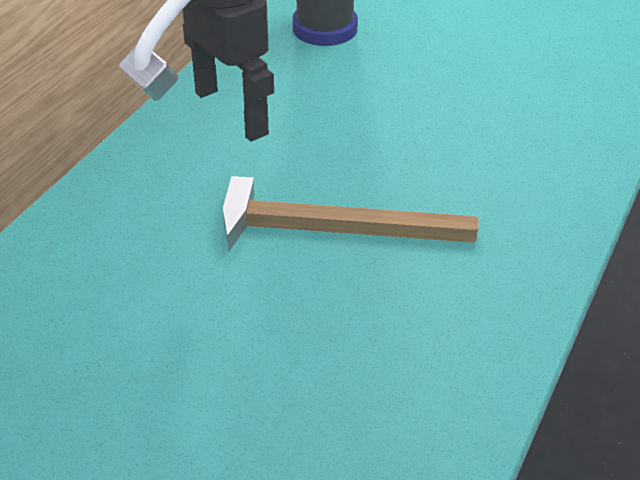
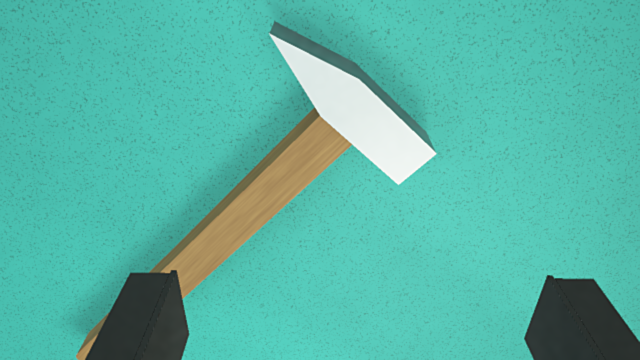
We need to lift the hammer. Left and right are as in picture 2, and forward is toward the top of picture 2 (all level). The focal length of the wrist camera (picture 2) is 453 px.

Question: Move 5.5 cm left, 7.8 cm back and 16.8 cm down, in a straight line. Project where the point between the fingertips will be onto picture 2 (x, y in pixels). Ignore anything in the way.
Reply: (248, 192)

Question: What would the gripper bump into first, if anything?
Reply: The table

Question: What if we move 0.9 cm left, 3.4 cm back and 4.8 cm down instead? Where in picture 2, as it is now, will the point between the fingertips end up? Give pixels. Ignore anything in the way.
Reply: (321, 272)

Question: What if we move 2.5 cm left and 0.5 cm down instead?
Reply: (253, 289)

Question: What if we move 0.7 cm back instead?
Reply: (358, 327)

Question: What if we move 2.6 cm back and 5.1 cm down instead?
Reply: (345, 249)

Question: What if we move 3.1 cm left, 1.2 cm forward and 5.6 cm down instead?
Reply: (252, 146)

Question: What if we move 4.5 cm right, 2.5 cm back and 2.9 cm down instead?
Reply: (493, 291)

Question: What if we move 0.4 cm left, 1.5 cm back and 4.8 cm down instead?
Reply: (334, 229)
